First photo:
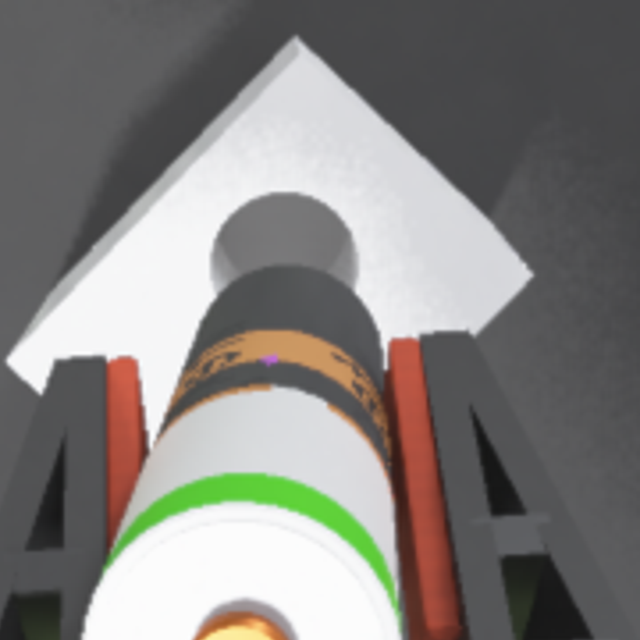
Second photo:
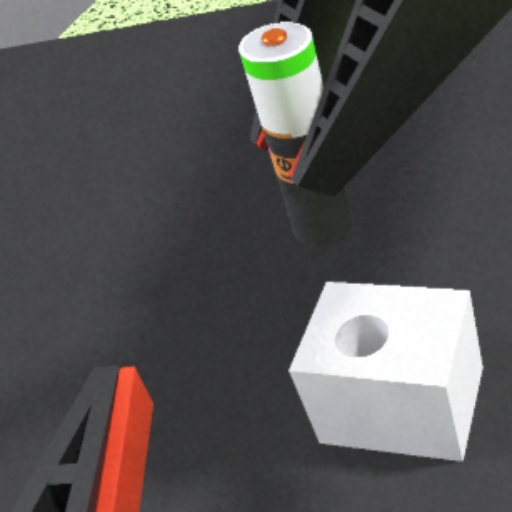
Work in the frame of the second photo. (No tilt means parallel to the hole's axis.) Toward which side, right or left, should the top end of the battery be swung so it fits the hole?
left

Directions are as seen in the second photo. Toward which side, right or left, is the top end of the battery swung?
right

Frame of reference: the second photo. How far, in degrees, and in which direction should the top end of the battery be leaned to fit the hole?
2° to the left

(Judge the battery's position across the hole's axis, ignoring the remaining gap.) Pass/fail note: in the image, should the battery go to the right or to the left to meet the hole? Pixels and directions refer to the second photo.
To the right

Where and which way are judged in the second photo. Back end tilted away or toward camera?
toward
